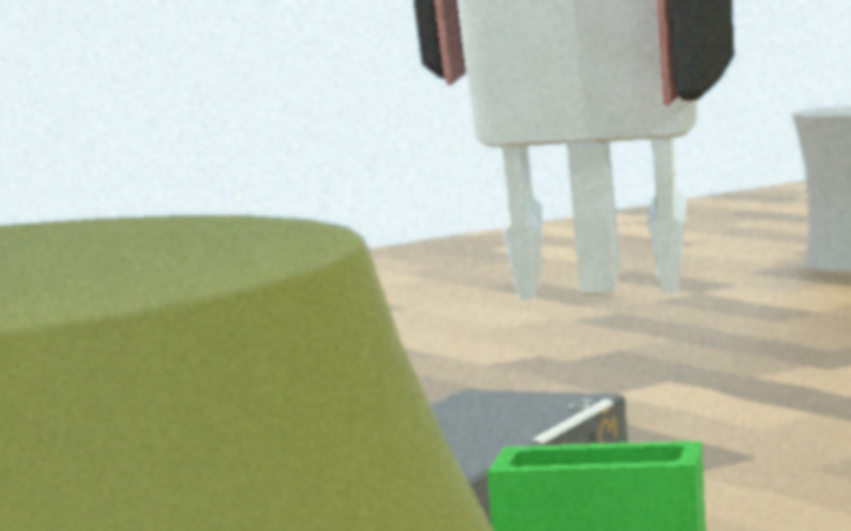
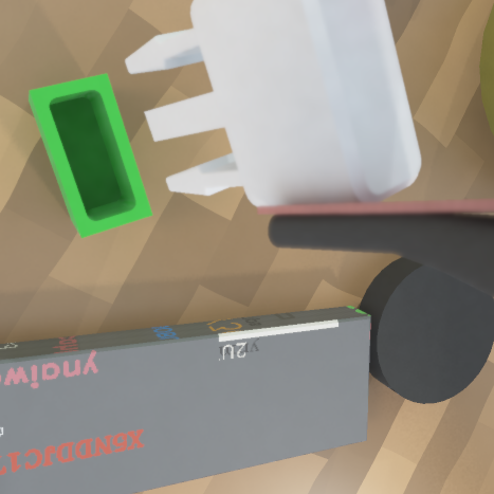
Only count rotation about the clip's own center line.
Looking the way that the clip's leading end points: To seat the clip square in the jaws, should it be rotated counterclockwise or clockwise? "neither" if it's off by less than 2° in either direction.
clockwise
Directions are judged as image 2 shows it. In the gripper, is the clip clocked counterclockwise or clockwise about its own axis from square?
counterclockwise
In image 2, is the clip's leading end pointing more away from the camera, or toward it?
away
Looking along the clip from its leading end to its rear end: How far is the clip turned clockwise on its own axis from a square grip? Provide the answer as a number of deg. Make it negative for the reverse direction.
20.6
